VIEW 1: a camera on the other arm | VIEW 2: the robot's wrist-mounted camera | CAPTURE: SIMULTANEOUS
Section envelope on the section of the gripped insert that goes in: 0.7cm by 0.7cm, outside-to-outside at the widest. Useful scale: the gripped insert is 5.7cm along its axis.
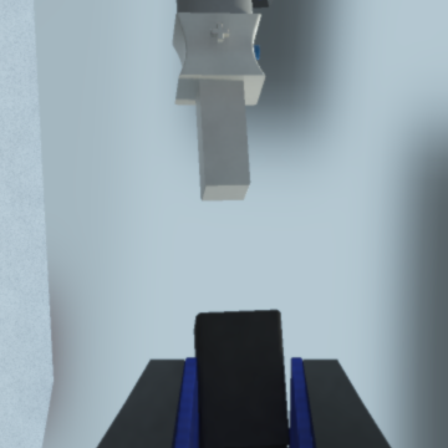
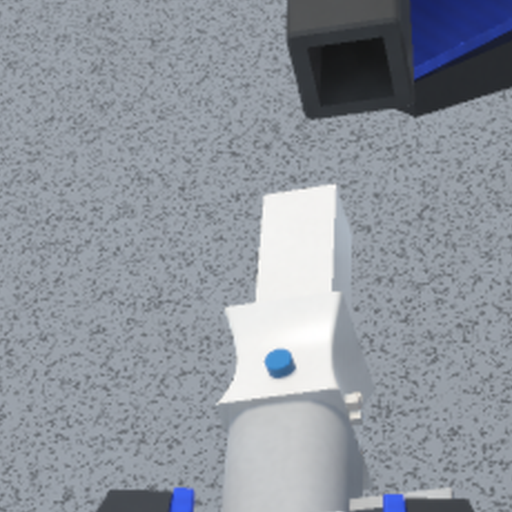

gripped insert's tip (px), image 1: x=225, y=193
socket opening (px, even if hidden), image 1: x=235, y=318
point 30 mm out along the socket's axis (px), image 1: x=224, y=127
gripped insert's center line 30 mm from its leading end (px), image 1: x=214, y=22
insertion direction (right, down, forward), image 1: [0.06, 0.96, -0.27]
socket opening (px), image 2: x=351, y=72
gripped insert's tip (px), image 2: x=308, y=214
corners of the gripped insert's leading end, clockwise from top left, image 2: x=264, y=193, x=335, y=182, x=352, y=234, x=282, y=245
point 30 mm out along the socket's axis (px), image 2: x=353, y=275
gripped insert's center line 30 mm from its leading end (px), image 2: x=295, y=460
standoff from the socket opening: 21 mm
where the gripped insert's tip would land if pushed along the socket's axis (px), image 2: x=311, y=79
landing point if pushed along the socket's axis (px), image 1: x=232, y=324
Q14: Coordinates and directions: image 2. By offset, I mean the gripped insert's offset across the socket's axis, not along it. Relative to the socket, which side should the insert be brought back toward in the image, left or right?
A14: Right
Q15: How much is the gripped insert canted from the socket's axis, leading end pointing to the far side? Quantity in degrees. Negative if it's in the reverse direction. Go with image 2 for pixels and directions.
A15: 0
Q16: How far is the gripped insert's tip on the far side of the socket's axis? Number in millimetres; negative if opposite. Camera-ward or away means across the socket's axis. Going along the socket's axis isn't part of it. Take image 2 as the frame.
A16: 1
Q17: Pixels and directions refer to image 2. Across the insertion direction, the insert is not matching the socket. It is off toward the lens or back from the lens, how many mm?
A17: Back from the lens, 1 mm.
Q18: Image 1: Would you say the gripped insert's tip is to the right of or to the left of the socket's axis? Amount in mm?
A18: left, 1 mm
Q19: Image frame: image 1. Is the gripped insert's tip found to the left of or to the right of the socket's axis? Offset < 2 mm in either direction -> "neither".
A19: neither
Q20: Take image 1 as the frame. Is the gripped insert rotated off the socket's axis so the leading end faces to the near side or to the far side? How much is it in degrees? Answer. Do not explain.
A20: near side, 1 degree
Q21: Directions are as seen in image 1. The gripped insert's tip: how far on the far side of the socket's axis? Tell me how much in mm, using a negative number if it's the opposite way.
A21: 4
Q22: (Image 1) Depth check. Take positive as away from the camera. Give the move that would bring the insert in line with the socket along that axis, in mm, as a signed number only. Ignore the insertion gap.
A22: -4
